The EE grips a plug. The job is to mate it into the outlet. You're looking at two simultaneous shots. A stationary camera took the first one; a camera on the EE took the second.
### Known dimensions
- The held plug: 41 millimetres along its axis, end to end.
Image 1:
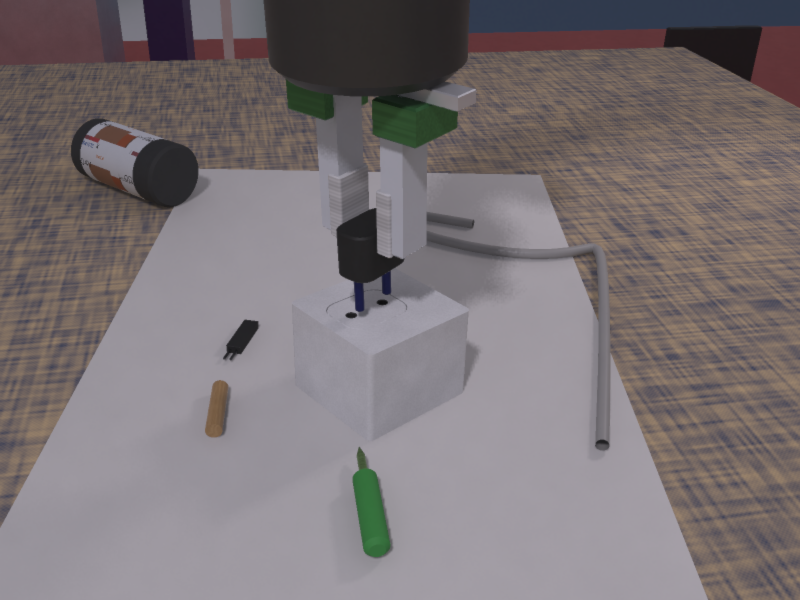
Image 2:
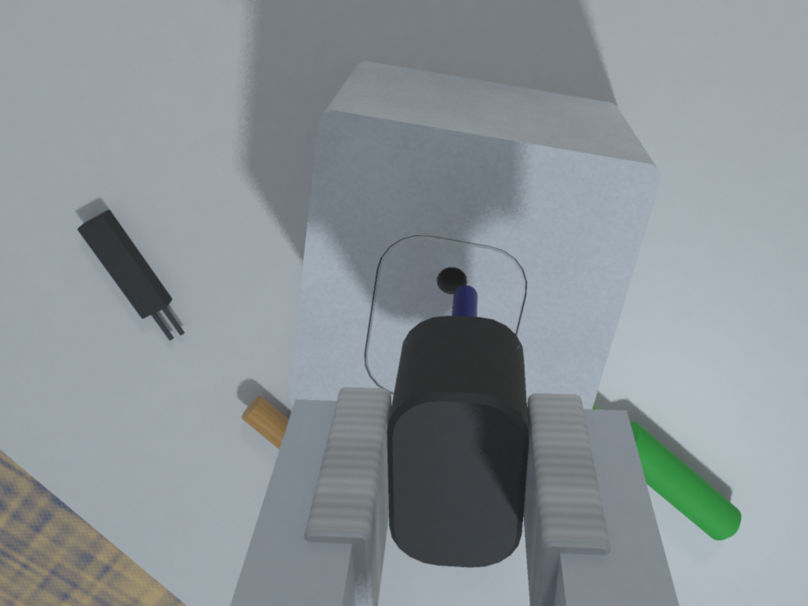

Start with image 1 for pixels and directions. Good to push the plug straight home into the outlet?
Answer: No. Swing the plug's back end 2° right, pivoting on its tip. Roll it 9° clockwise, as seen from its back end. Shift the plug 3.1 mm left and 2.7 mm to the far side. Then slide it straight in.
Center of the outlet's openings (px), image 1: (366, 308)
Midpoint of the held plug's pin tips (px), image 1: (373, 301)
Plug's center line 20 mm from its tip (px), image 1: (371, 263)
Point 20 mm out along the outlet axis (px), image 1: (367, 271)
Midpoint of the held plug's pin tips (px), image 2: (464, 339)
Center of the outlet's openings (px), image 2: (443, 325)
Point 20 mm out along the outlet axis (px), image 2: (438, 379)
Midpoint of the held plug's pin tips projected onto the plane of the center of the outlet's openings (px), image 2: (464, 325)
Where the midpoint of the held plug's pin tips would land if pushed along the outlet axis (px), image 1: (373, 311)

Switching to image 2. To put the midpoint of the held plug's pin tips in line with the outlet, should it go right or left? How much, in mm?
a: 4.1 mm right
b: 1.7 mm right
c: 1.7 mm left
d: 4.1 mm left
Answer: d

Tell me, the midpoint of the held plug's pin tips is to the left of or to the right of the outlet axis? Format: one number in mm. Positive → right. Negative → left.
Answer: 4.1
